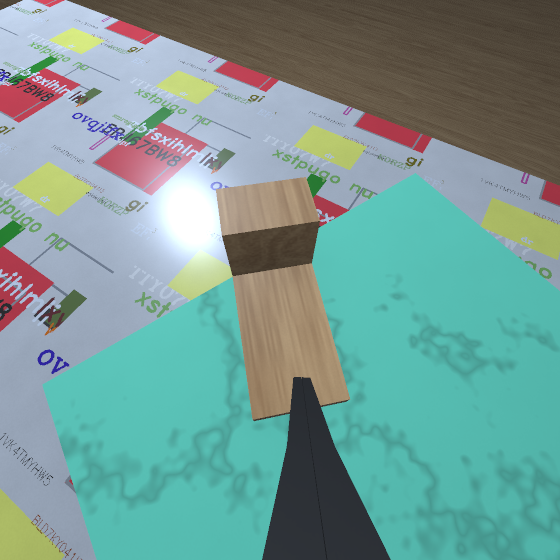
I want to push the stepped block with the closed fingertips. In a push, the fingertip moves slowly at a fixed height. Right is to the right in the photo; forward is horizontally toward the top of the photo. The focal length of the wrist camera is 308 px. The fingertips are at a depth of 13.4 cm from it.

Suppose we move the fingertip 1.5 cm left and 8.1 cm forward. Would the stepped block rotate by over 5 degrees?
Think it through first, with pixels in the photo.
The push goes from (301, 381) to (269, 230).
In the photo, it goes mostly up.
The center of mass is at (273, 269). Projected to the push's height, it's at (273, 258).
The push's line passes through the center of mass.
Pushing up, through the center of mass, slides it with almost no turn.
Answer: No
